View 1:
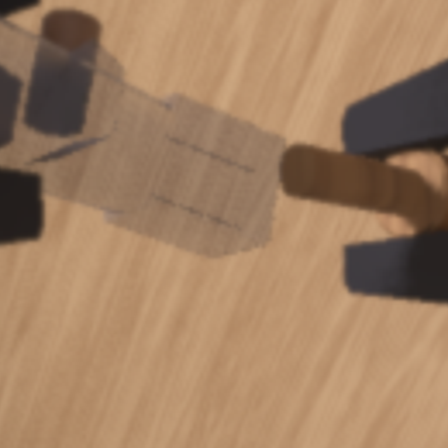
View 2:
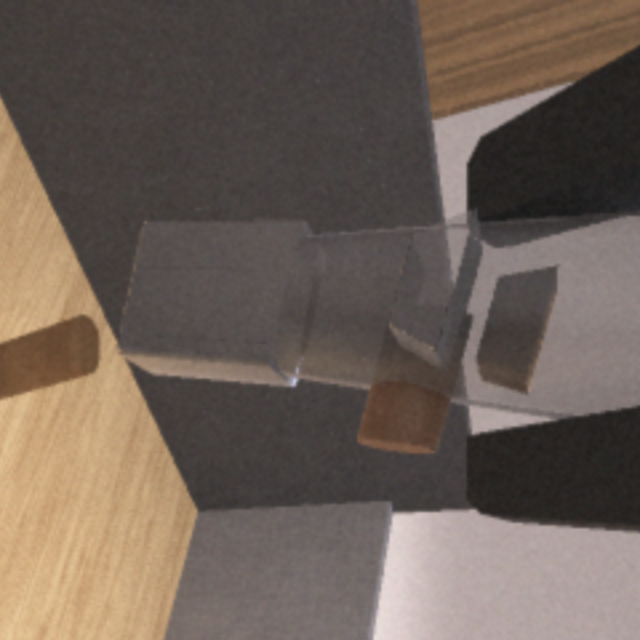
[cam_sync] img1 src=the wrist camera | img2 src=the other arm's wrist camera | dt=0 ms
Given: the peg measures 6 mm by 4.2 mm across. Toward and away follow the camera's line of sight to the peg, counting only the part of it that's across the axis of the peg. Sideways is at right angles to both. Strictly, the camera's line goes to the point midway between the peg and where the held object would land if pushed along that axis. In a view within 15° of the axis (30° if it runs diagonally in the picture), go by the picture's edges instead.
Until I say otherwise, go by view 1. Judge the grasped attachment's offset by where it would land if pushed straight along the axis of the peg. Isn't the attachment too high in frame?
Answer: No
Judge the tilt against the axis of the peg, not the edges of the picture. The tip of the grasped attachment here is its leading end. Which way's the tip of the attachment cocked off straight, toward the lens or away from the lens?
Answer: Toward
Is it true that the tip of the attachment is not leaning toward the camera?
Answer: No
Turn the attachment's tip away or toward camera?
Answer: away
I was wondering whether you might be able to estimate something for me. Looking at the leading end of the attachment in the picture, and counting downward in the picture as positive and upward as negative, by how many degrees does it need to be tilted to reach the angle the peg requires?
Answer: -8.9°
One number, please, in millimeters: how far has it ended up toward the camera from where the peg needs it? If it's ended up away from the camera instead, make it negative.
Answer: -1.6 mm
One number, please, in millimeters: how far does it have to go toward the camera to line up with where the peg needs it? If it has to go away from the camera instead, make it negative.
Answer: +1.6 mm
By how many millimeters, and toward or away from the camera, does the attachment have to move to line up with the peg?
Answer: 1.6 mm toward the camera.
